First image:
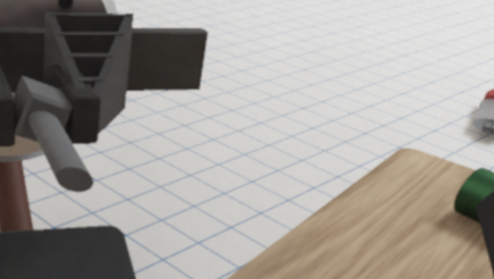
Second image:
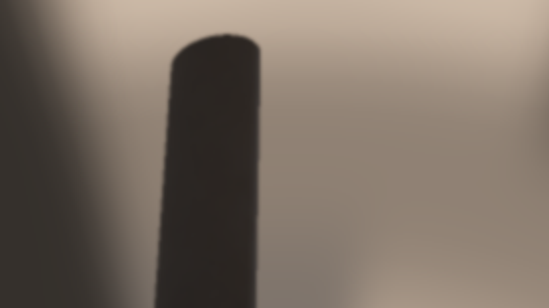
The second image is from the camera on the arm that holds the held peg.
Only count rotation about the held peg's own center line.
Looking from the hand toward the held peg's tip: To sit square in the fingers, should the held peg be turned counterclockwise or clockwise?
Clockwise

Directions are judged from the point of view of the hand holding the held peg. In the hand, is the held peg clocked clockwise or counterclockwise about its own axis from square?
Counterclockwise

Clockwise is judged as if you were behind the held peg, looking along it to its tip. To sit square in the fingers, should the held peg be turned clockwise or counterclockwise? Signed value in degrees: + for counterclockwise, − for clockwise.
-21

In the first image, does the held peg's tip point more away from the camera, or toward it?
Toward
